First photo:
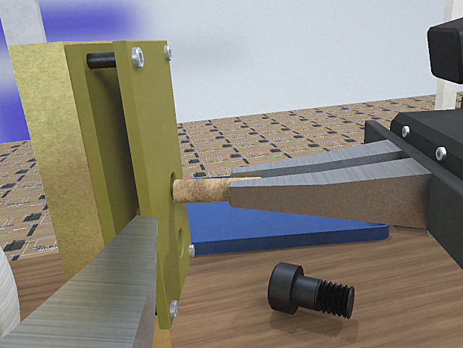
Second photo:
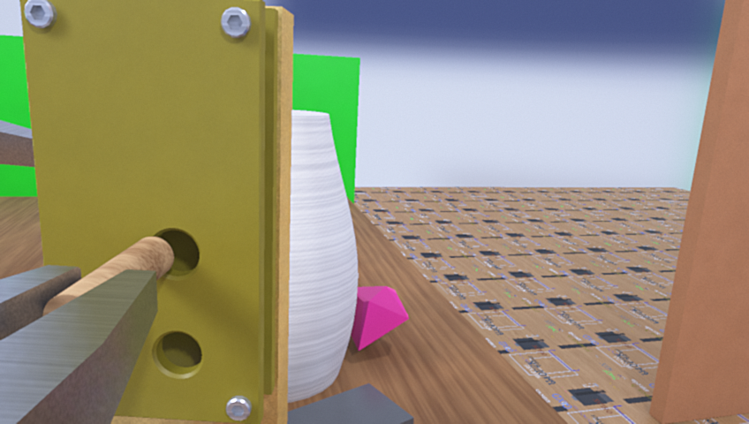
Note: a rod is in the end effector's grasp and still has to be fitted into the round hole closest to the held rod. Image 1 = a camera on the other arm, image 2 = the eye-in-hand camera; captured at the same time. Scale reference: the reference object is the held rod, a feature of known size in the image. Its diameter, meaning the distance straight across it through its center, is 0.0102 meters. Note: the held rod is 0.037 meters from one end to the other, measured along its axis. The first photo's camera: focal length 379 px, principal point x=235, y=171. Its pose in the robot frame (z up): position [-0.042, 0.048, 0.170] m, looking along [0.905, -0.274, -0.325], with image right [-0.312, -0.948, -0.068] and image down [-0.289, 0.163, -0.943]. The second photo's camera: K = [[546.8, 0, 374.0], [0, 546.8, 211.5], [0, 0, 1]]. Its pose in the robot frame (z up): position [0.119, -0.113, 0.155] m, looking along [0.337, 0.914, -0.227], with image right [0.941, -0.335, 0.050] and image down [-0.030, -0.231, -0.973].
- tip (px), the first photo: x=175, y=191
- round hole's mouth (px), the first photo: x=173, y=187
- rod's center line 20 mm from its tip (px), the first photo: x=221, y=189
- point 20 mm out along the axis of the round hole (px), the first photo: x=218, y=185
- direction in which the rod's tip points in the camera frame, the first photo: [-1.00, 0.03, 0.06]
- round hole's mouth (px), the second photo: x=174, y=254
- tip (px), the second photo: x=153, y=255
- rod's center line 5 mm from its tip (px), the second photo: x=145, y=262
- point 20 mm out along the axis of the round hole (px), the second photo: x=139, y=282
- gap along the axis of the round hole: 1.7 mm
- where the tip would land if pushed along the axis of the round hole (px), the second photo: x=156, y=253
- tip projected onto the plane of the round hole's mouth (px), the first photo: x=171, y=191
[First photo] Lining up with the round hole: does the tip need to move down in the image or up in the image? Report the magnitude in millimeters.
up, 1.8 mm
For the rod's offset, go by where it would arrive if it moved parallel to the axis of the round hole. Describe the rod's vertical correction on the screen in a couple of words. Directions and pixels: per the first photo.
Move it up
